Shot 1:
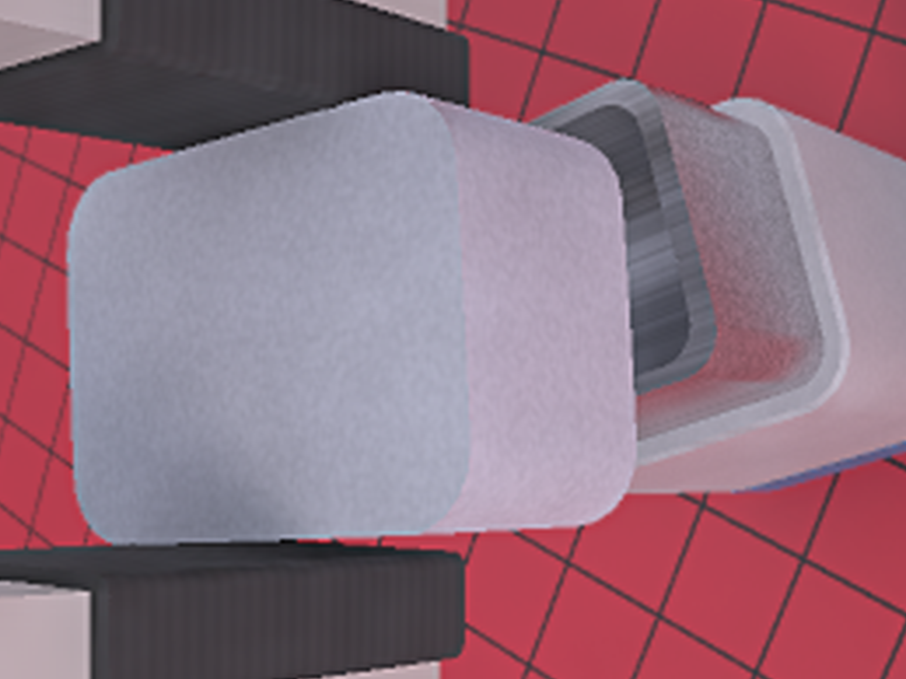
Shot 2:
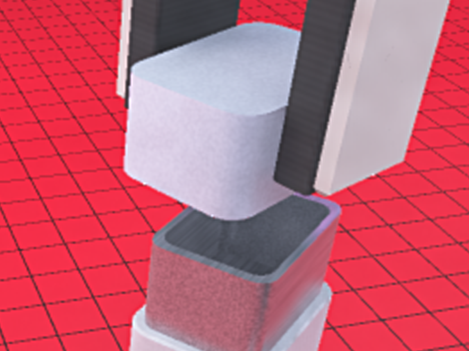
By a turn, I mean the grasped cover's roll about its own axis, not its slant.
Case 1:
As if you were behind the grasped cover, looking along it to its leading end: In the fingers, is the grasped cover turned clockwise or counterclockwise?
Counterclockwise
